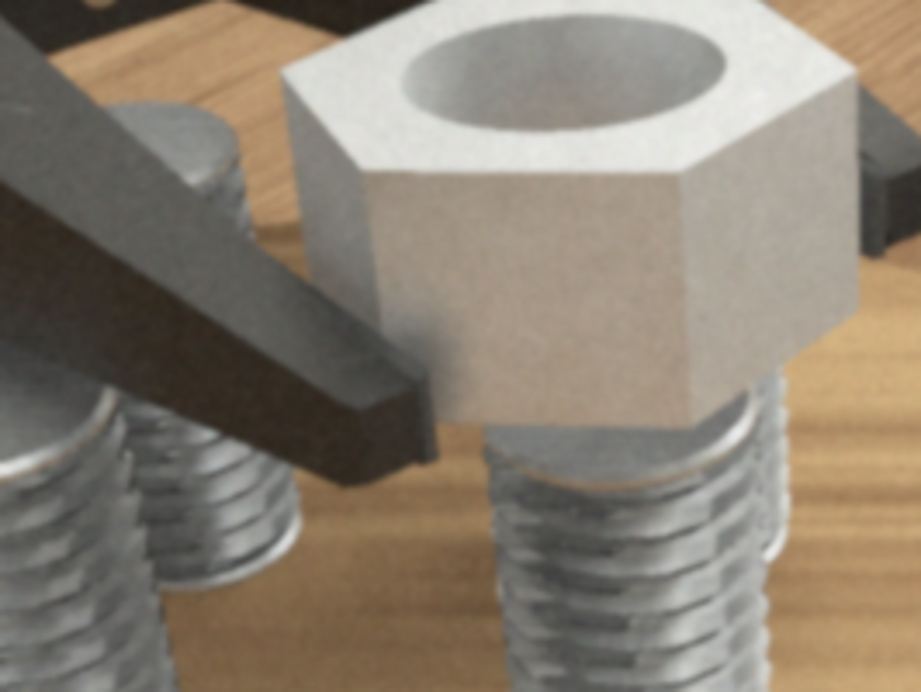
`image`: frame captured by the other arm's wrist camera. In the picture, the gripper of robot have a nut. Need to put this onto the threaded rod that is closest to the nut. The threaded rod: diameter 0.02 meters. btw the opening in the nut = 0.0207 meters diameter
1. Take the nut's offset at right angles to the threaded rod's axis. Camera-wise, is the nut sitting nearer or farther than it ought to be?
nearer
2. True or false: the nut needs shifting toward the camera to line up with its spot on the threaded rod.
False
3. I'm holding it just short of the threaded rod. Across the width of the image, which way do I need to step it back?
To the right.
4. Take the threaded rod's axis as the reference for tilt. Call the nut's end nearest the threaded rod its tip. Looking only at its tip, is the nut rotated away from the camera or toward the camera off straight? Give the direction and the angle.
Toward the camera, 3°
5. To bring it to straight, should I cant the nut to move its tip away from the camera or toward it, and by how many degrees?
Tip away from the camera, 3°
